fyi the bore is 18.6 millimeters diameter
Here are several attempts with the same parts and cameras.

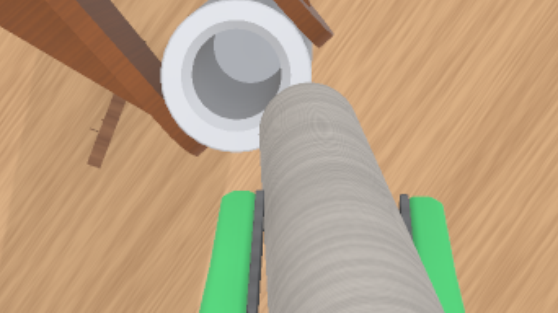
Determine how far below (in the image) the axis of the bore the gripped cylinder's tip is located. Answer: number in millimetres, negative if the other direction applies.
6.9
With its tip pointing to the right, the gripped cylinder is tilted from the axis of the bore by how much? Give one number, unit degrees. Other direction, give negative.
-4
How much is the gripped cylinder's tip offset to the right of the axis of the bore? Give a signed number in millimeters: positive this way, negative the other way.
15.1
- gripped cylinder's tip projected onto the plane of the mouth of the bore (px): x=309, y=109
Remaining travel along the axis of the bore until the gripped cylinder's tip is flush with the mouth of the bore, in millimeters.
Unclear when looking along the axis: about 9 to 31 mm. A look from the side would settle it.

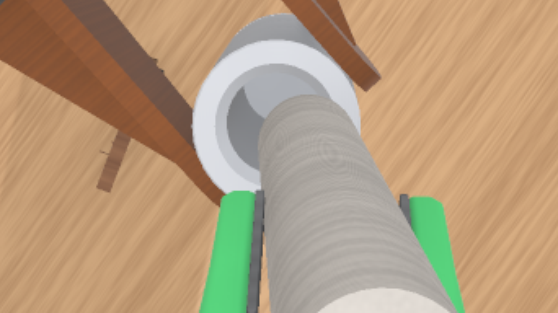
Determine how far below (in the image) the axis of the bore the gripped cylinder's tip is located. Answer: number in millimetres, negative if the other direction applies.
3.3
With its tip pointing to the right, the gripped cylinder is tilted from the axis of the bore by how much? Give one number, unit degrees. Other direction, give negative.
-4
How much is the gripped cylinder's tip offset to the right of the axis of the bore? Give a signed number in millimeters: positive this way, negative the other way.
5.9
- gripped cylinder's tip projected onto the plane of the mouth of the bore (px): x=308, y=144
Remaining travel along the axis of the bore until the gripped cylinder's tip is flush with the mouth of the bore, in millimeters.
Unclear when looking along the axis: about 0 to 9 mm. A look from the side would settle it.

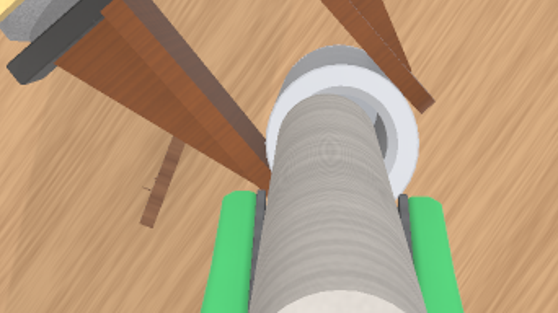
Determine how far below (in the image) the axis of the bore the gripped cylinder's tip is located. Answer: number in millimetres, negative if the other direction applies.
-3.2
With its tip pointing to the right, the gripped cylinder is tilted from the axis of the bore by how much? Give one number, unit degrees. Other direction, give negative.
-1
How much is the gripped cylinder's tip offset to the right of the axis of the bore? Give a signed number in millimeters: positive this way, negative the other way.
-3.0
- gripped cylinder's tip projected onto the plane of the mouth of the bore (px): x=327, y=126
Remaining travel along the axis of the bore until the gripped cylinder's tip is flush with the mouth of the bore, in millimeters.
Unclear when looking along the axis: about 8 to 31 mm. A look from the side would settle it.

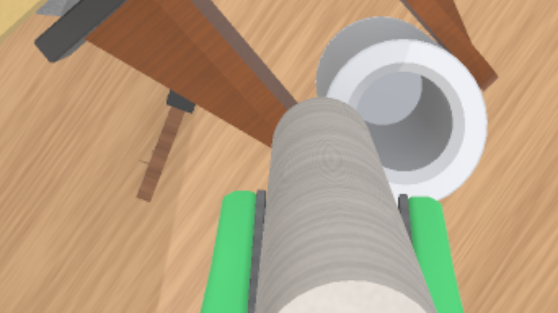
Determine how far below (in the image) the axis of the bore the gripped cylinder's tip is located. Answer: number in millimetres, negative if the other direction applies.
3.5
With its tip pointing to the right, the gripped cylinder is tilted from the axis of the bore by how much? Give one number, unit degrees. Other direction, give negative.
0
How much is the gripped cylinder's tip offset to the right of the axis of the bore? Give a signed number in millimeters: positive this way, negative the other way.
-15.7
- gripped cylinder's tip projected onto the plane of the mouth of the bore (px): x=321, y=142
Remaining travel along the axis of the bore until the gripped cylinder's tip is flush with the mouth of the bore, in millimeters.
Unclear when looking along the axis: about 0 to 14 mm. A look from the side would settle it.

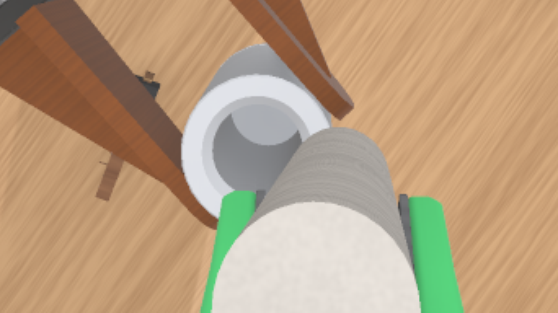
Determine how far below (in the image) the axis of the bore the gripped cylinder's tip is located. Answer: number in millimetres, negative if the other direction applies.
-0.2
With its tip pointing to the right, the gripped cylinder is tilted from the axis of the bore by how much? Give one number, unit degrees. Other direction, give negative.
3
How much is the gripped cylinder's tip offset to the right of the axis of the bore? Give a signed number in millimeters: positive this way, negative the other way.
16.1
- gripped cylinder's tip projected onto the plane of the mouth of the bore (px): x=336, y=151
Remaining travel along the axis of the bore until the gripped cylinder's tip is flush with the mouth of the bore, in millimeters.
Unclear when looking along the axis: about 8 to 31 mm. A look from the side would settle it.

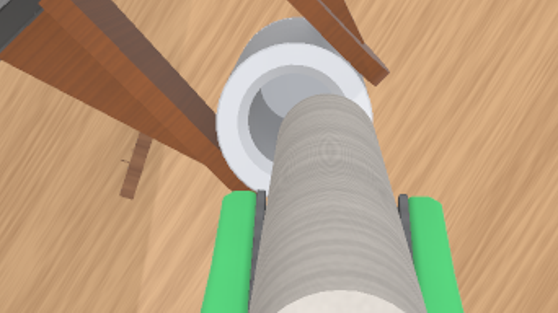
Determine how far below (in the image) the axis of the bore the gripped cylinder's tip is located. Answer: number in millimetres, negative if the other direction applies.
0.9
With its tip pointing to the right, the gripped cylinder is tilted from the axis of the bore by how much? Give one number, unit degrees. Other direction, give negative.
0
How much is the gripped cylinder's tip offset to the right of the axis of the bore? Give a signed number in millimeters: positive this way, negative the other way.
6.3
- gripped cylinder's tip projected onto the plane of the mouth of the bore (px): x=326, y=127
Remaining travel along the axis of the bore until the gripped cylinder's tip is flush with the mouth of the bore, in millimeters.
Unclear when looking along the axis: about 2 to 24 mm. A look from the side would settle it.

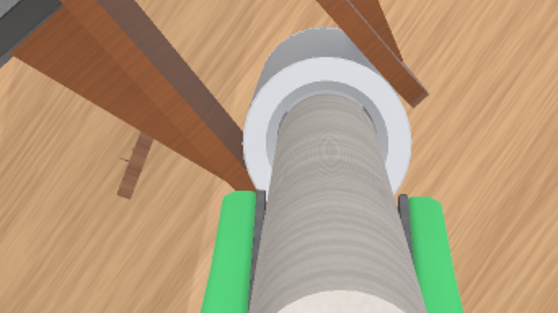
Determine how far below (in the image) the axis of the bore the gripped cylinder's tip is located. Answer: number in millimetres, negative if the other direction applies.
0.0
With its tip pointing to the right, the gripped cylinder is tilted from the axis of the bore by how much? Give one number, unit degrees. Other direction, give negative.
0
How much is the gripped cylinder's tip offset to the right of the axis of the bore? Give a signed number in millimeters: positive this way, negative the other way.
0.0
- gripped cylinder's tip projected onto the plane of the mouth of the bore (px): x=326, y=142
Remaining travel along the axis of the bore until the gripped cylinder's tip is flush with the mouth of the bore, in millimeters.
Unclear when looking along the axis: about 0 to 10 mm. A look from the side would settle it.

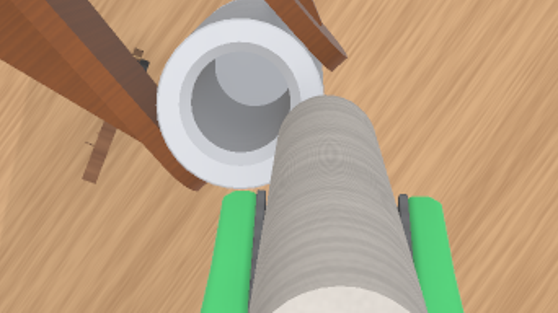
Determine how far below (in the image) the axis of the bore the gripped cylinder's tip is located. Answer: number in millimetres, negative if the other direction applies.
7.3
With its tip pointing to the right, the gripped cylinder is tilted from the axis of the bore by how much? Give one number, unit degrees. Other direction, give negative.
0
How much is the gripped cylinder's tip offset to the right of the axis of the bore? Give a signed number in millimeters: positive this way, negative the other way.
16.0
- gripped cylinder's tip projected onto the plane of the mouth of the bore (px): x=326, y=144
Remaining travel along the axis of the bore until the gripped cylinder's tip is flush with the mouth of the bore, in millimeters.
Unclear when looking along the axis: about 0 to 10 mm. A look from the side would settle it.
